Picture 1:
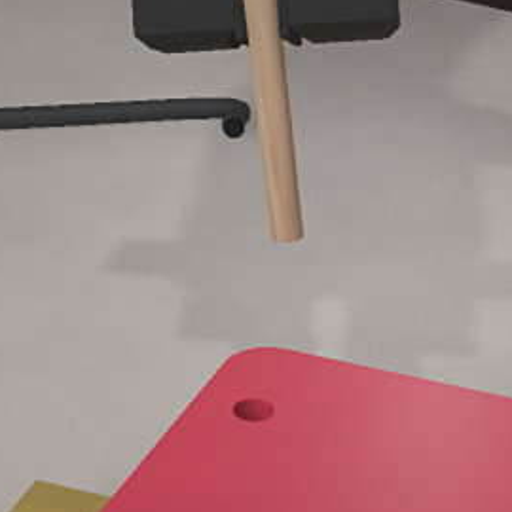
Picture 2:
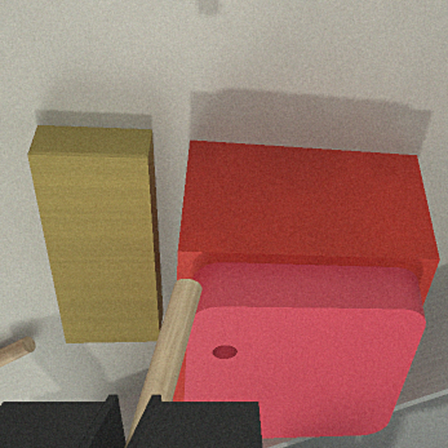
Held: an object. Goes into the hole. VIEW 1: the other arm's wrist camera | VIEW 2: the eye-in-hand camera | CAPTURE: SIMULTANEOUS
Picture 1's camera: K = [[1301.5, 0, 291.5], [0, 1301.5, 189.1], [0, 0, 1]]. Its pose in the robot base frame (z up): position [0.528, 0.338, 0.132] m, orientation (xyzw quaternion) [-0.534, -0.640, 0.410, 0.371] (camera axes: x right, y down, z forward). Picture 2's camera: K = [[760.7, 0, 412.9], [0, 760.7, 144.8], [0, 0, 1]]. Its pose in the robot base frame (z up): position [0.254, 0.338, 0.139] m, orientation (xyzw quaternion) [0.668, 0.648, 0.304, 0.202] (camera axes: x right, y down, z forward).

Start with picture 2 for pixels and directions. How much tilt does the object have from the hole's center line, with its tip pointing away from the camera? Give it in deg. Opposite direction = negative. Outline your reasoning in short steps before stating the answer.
Tip at (188, 287)
10 mm back along its center line: (174, 335)
If it were straight, that would be at (183, 336)
The difference has a component of 0.1 px closer to the camera
At about 3.6 px/mm, that's 0.1 / 3.6 = 0.0 mm
Its back end leans asin(0.0 / 10) = 0° that way
Answer: 0

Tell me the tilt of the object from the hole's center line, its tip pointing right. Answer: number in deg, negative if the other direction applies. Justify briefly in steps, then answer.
Tip at (188, 287)
10 mm back along its center line: (174, 335)
If it were straight, that would be at (183, 336)
The difference has a component of 9.5 px left
At about 6.4 px/mm, that's 9.5 / 6.4 = 1.5 mm
Its back end leans asin(1.5 / 10) = 9° that way, so its tip points right
Answer: 9

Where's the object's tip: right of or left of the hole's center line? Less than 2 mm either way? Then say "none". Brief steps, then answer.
Tip at (188, 287), hole at (224, 352)
Gap along the axis ≈ 8.3 mm
Pushed straight in, it lands at (191, 250)
Its miss has a component of 39.6 px left
Scale that way ≈ 5.29 px/mm
Offset = 39.6 / 5.29 = 7.5 mm
Answer: left

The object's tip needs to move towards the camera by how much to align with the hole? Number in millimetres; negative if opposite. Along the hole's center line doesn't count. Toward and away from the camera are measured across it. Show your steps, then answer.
Picture 2: tip at (188, 287), hole at (224, 352)
Picture 1: tip at (287, 236), hole at (253, 410)
Let g be the gap along the axis, d the offset away from picture 2's camera, and s the offset to the right in picture 2
s ≈ -7.5 mm
In picture 2 it looks -10.9 mm out along the axis: 0.83 g + 0.55 d + 0.01 s = -10.9
In picture 1 it looks 24.5 mm out along the axis: 0.84 g - 0.5 d - 0.19 s = 24.5
Solving: g = 8.3 mm, d = -32.2 mm
Answer: -32.2
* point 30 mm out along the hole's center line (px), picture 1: (260, 183)
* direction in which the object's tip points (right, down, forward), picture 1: [0.10, 0.94, 0.34]
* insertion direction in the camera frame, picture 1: [-0.04, 0.92, 0.39]
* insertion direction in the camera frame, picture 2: [-0.14, -0.66, 0.73]
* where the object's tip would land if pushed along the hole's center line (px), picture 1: (285, 288)

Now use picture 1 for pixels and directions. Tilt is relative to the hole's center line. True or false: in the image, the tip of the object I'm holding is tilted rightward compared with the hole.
True

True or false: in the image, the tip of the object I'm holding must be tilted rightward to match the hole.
False

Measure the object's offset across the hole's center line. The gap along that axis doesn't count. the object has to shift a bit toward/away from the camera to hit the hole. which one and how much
toward, 32.7 mm

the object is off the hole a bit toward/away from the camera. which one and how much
away, 32.7 mm
